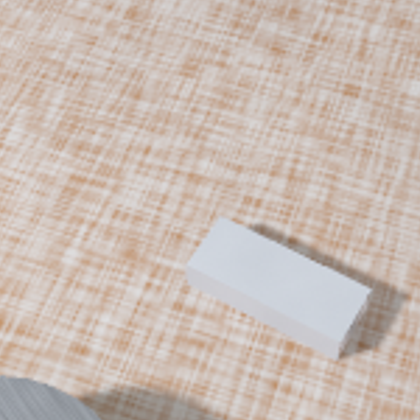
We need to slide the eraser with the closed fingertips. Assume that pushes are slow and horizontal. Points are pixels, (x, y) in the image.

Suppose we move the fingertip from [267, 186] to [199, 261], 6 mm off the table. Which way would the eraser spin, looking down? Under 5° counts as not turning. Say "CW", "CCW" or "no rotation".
CCW
